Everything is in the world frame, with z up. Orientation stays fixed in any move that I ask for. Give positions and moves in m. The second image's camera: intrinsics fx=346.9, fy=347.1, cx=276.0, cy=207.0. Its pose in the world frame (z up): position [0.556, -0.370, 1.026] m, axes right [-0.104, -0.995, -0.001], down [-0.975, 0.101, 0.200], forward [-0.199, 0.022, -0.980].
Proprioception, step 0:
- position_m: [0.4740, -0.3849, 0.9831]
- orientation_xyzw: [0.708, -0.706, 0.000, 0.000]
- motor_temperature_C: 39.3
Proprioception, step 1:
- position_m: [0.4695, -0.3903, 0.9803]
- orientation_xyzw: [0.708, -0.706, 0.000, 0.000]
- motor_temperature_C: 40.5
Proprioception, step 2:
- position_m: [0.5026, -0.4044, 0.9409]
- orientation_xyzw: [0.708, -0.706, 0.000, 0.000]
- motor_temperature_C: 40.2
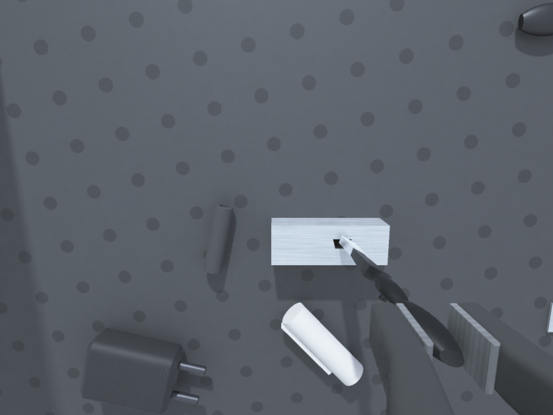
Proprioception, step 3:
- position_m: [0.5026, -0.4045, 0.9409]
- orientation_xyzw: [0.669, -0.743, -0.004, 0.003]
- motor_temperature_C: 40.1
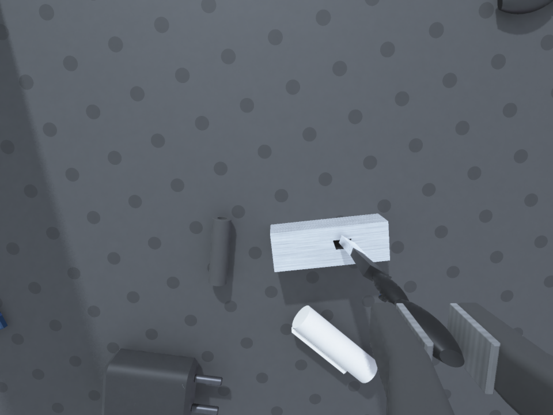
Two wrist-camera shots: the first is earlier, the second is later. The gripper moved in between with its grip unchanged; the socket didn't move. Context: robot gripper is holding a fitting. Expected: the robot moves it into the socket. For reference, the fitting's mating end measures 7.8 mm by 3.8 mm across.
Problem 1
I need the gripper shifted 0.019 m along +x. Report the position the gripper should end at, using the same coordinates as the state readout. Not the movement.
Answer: [0.5216, -0.4045, 0.9409]
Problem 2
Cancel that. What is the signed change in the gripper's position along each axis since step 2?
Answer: [0.0000, -0.0001, 0.0000]
